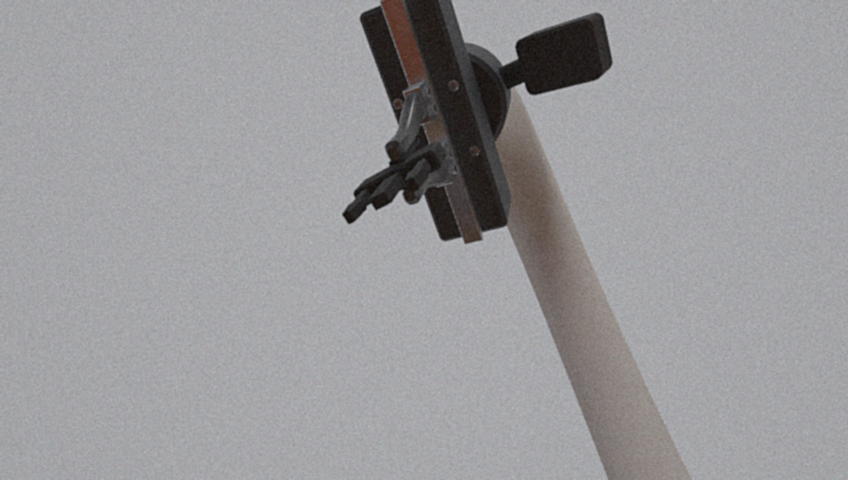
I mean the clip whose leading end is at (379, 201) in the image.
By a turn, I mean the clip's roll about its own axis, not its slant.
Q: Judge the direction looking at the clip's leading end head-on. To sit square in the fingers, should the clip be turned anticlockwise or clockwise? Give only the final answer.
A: Clockwise
